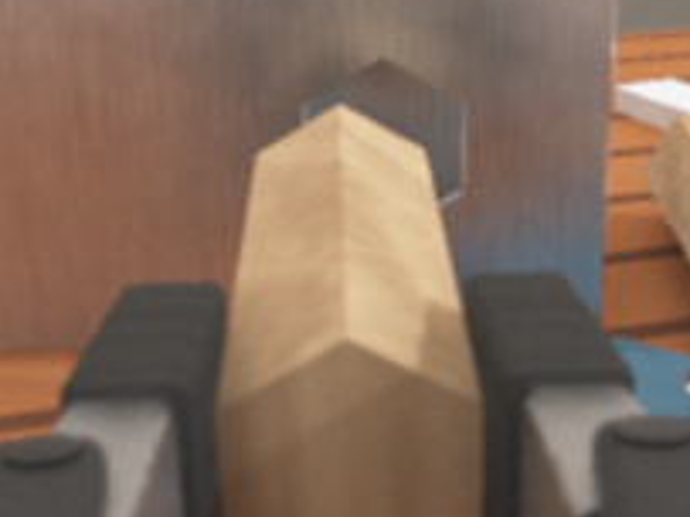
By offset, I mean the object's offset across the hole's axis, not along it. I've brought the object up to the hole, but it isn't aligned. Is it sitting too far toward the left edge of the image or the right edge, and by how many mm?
The left edge, 5 mm
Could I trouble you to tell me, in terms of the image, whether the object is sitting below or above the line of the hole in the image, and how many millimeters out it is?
Below, 2 mm
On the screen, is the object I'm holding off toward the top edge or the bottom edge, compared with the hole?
bottom
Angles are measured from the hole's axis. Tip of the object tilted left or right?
Left
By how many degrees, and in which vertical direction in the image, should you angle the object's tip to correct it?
2° down
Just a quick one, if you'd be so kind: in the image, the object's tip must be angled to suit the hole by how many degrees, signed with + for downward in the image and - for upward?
+2°
